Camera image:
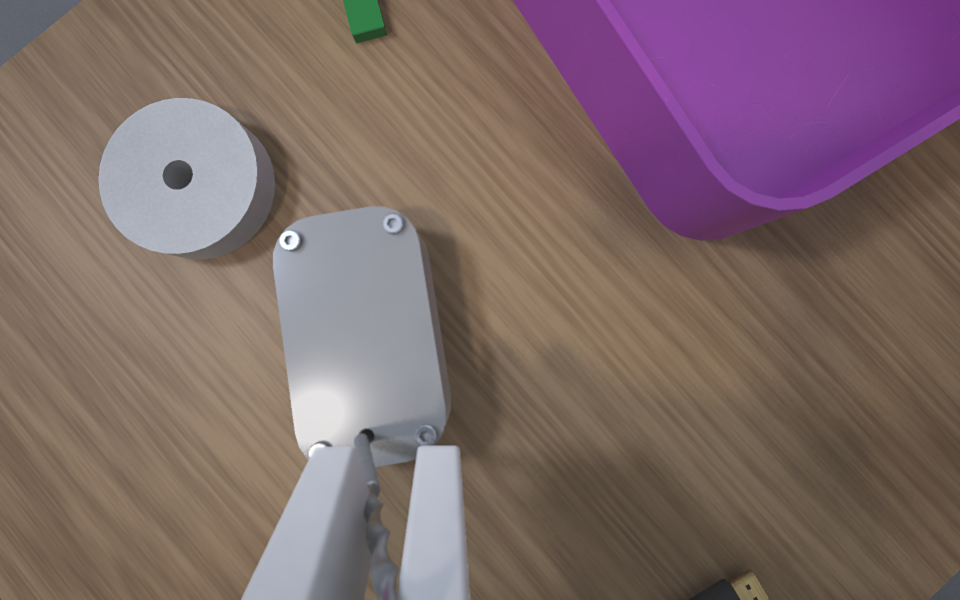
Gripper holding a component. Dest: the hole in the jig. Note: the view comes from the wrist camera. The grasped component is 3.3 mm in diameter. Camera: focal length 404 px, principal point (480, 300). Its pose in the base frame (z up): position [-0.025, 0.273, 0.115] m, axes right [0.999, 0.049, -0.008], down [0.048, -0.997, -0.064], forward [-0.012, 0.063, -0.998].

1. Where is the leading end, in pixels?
(361, 440)
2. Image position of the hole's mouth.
(366, 436)
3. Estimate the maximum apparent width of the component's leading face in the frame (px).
15 px
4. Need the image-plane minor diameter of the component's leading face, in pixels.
13 px
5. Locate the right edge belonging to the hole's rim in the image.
(374, 436)
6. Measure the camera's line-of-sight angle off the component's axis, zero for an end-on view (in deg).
18°
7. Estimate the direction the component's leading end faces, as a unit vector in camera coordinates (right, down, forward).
[-0.34, 0.01, 0.94]
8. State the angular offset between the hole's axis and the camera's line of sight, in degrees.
21°
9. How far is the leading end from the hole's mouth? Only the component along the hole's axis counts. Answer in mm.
2.6 mm
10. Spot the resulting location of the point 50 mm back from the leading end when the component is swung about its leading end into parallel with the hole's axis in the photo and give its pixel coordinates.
(222, 570)
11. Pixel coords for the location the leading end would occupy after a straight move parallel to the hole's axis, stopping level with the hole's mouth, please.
(364, 437)
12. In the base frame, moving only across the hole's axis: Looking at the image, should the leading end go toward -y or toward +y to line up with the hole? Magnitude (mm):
+y, 0.1 mm
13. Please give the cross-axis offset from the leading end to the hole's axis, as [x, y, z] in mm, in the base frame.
[0.6, 0.1, 0.0]
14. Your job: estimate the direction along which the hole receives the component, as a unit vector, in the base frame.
[0.00, 0.00, -1.00]
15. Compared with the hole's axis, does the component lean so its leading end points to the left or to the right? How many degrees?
Left, 20°
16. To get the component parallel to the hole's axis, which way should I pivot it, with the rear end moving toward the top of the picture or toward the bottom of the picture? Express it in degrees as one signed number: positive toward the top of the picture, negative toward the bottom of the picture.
3
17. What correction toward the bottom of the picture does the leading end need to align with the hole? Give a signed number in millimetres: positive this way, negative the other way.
-0.1
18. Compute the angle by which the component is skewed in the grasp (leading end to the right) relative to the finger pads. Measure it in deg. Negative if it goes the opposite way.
-20
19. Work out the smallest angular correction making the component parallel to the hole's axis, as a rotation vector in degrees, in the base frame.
[-2, -20, 0]
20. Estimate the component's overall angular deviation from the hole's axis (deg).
20°
